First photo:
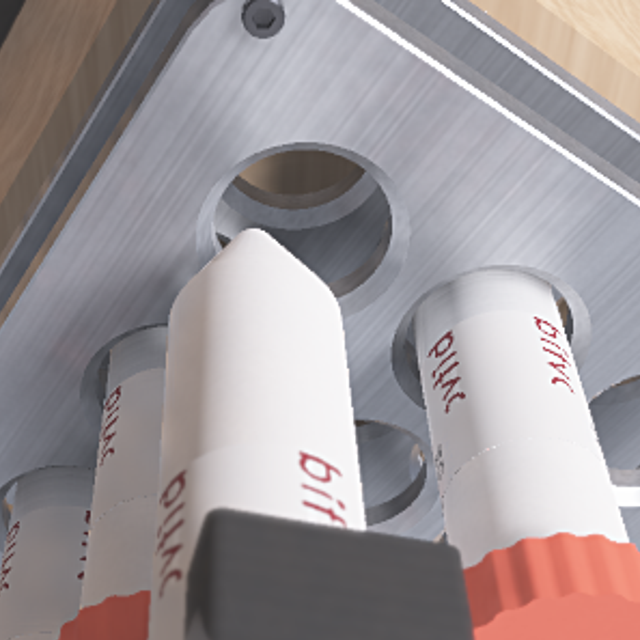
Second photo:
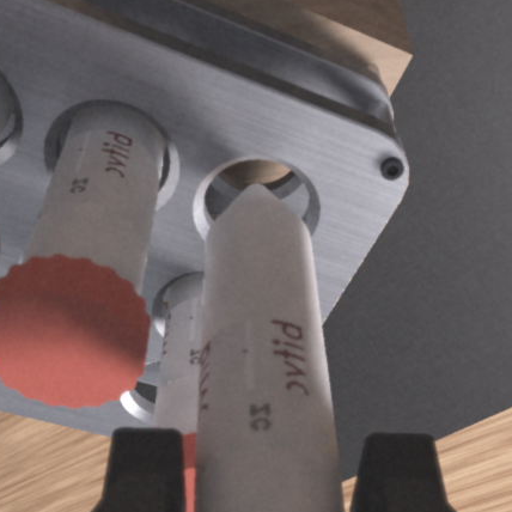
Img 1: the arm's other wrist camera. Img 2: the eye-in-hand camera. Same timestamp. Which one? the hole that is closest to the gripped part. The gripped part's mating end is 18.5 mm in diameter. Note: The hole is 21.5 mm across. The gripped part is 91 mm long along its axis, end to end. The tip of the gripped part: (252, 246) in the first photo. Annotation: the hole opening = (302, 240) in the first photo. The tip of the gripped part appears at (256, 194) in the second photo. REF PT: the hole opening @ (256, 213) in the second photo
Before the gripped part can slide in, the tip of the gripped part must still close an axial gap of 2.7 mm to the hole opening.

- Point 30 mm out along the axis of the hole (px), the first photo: (313, 406)
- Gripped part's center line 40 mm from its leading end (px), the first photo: (258, 480)
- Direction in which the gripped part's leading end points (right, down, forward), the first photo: [-0.01, -0.70, 0.71]
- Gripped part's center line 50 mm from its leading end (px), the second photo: (263, 388)
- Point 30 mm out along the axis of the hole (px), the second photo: (257, 313)
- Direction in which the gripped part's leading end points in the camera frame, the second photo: [-0.02, -0.72, 0.70]
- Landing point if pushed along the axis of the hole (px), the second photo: (255, 186)
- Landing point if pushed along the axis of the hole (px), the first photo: (252, 233)
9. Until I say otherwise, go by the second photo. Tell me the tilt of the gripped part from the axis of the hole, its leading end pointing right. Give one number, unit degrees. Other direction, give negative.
-1
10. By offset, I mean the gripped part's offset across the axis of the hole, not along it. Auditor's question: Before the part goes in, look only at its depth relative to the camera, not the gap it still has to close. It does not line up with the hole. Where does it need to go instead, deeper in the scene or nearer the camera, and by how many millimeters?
Deeper in the scene, 6.0 mm
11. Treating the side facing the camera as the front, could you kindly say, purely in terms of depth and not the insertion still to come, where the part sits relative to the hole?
In front of it
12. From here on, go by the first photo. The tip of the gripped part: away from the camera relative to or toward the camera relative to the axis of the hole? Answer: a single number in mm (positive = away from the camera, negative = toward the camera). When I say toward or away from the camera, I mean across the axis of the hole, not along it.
-1.3
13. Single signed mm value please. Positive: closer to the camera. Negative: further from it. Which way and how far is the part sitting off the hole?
1.3
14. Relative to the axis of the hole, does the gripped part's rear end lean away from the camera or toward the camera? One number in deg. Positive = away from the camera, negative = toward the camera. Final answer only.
-1
